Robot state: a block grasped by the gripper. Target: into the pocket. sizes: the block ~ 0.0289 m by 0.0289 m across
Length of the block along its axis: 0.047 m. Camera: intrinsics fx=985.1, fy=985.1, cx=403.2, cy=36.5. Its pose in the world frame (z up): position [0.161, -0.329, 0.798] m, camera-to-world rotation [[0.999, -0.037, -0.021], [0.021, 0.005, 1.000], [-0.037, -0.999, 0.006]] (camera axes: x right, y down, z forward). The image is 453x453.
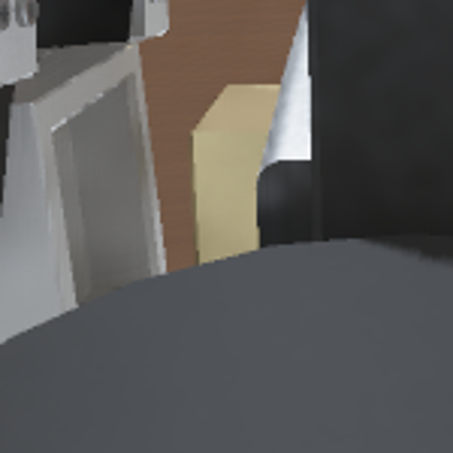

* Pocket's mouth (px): (114, 219)
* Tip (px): (210, 190)
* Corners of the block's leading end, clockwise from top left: (222, 90), (229, 235), (197, 305), (188, 135)
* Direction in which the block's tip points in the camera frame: [-1.00, 0.01, 0.01]
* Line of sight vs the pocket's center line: 72.0°
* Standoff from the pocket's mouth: 12.2 mm
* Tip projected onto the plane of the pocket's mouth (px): (137, 196)
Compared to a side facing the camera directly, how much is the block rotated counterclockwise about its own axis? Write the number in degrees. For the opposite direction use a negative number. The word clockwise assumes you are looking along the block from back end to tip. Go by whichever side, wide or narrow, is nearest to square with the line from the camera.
20.1
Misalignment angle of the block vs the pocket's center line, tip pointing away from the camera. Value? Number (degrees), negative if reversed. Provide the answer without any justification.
-1.3
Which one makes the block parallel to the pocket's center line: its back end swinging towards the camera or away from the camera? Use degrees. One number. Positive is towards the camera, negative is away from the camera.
1.3
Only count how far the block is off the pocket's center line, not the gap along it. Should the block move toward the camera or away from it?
toward
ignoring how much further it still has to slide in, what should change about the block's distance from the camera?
make it closer
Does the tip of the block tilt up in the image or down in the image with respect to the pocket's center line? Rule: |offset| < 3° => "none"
Up
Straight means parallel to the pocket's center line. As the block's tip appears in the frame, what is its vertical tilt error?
Tip tilted up
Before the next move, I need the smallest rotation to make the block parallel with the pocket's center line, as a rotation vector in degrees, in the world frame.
[0, -4, -1]
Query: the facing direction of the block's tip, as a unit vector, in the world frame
[-1.00, -0.01, 0.03]
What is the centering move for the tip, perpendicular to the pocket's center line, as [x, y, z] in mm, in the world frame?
[0.1, -12.4, -1.7]
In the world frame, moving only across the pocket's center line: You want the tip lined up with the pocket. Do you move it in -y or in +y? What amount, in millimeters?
12.4 mm -y
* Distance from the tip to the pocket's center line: 12.5 mm
